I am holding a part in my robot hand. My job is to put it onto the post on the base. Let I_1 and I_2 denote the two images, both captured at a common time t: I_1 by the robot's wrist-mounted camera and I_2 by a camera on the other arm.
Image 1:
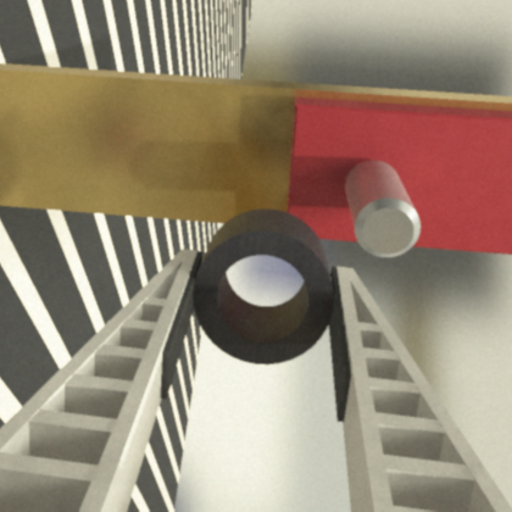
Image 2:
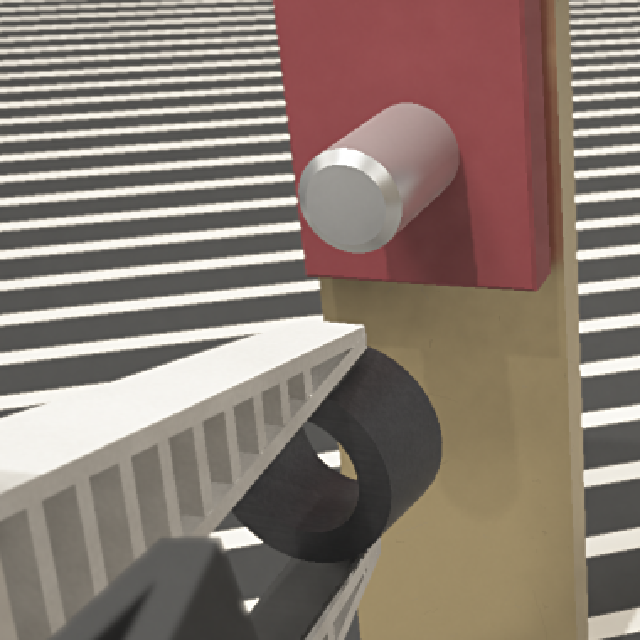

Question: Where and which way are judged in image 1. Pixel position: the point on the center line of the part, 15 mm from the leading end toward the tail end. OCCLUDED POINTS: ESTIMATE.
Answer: (263, 292)
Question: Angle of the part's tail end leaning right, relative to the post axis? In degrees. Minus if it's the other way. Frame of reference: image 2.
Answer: -8
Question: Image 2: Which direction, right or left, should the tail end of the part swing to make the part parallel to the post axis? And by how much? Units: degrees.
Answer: Right, 8°
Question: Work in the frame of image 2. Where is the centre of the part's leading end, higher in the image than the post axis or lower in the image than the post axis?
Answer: Lower
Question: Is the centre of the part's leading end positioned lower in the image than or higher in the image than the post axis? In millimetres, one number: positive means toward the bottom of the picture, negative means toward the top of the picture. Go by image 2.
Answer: 32
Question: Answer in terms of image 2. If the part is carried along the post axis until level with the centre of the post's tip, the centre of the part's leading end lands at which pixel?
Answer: (391, 385)
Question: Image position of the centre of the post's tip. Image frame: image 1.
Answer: (388, 231)
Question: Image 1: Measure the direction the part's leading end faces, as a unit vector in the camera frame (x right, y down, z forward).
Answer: [0.07, -0.15, 0.99]
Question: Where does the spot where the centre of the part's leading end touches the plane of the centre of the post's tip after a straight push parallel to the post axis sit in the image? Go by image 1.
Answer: (268, 237)
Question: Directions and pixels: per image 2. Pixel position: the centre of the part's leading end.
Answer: (356, 427)
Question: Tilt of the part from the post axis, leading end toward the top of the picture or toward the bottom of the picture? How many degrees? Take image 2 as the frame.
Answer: 0°
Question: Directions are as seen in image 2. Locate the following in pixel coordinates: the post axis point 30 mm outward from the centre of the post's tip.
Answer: (272, 263)
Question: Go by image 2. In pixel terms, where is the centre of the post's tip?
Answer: (345, 205)
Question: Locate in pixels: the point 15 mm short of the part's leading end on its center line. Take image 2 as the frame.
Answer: (310, 466)
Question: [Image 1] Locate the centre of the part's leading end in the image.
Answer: (265, 268)
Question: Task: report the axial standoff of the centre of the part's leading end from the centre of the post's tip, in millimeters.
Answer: 17 mm
